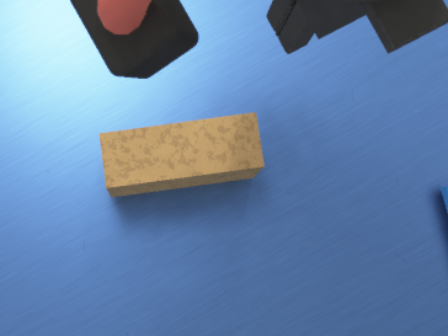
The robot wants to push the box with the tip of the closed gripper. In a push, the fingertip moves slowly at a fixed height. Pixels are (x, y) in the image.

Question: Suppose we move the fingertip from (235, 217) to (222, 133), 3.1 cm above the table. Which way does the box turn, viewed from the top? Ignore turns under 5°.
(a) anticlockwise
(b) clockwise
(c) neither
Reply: a
